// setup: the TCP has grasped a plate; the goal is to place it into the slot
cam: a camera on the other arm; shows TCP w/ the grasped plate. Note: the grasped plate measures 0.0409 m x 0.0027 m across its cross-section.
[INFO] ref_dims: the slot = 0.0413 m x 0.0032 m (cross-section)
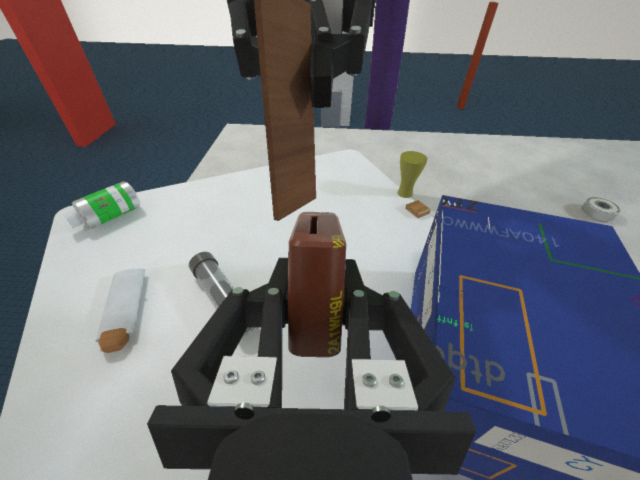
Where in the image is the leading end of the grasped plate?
[297, 208]
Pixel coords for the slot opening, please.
[313, 223]
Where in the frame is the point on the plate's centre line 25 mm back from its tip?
[294, 157]
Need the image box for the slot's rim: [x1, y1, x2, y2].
[309, 216, 317, 233]
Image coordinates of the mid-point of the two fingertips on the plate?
[298, 93]
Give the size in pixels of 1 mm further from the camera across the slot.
0.4
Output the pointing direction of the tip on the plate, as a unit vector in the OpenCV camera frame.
[0.03, 0.93, 0.38]
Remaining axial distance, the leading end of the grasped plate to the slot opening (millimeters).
6.3 mm
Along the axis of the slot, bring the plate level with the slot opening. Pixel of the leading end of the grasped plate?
[297, 220]
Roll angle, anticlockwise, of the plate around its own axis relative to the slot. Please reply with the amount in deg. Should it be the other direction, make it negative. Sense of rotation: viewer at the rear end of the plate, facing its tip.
-23
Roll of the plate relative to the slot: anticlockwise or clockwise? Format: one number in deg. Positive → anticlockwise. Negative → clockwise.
-23
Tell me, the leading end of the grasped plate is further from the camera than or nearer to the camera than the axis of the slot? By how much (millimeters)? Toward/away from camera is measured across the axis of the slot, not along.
Can't tell exactly from this view: somewhere between 2.0 mm nearer and 8.0 mm further. A closer look or another angle would help.
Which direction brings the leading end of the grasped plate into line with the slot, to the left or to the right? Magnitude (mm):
8.2 mm right
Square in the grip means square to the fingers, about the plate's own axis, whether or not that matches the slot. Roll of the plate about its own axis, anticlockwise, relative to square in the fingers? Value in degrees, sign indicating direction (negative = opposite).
-23
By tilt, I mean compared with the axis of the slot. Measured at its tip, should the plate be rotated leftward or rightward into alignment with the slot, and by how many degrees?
Leftward, 3°
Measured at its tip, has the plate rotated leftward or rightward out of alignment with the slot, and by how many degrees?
Rightward, 3°
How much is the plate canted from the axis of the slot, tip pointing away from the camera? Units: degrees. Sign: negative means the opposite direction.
+7
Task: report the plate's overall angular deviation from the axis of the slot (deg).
8
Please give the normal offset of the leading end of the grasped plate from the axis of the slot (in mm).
10.7
